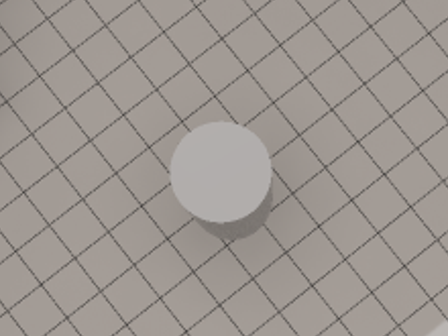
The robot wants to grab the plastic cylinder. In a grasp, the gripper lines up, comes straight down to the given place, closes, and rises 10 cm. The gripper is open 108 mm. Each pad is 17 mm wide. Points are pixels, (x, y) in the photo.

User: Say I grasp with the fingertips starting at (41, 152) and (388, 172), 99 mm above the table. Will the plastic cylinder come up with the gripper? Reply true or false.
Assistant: false
